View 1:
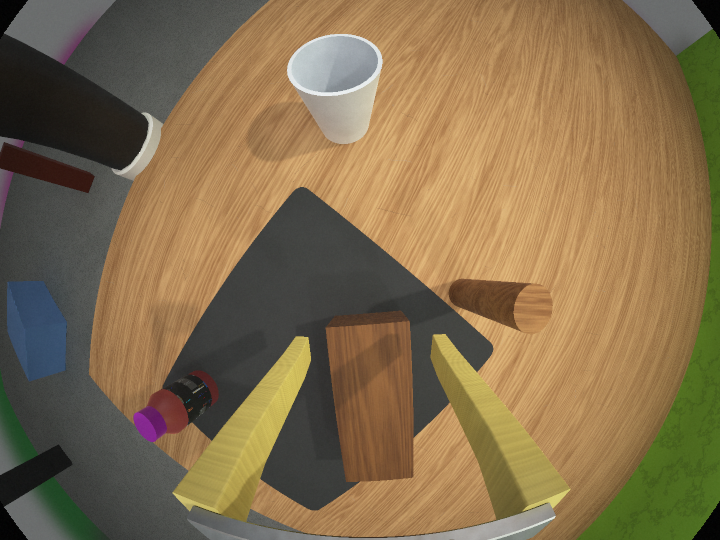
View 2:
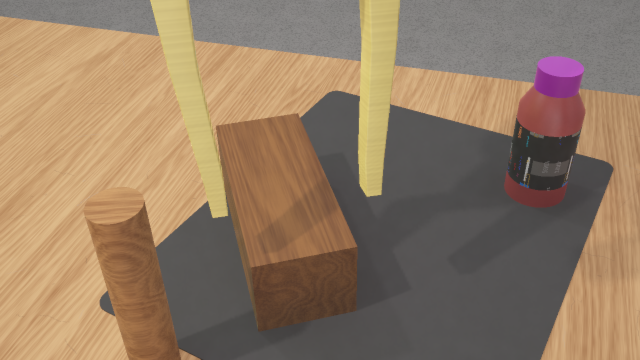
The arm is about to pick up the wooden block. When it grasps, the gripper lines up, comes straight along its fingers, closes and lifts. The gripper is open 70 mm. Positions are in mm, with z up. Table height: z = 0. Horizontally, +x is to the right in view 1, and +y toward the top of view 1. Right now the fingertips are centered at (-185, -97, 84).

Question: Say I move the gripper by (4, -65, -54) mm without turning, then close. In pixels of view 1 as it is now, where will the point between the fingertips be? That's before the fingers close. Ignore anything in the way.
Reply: (375, 404)

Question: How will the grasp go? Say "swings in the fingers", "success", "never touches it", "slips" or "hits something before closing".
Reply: success

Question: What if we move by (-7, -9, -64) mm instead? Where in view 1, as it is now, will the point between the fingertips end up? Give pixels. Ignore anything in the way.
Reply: (362, 337)

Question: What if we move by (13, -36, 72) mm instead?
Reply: (403, 488)

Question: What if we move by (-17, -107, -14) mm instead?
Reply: (345, 472)

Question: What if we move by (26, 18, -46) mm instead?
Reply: (406, 307)

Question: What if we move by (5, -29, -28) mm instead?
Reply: (377, 376)

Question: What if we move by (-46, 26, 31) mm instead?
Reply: (270, 310)

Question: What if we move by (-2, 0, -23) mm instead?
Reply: (367, 339)

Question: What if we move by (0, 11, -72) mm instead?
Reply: (370, 311)
